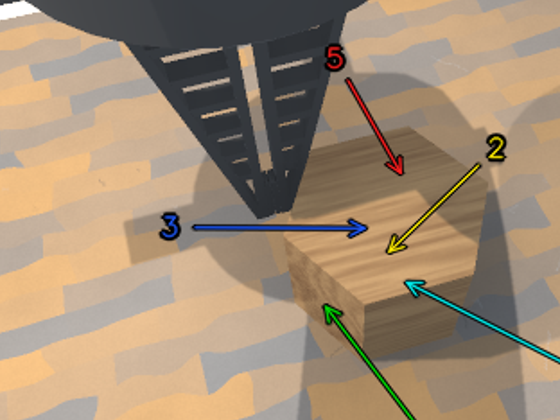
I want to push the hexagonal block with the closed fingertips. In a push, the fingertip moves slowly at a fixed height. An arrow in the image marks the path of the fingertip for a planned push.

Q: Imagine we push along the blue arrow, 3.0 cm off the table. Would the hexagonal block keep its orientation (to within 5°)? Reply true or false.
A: true
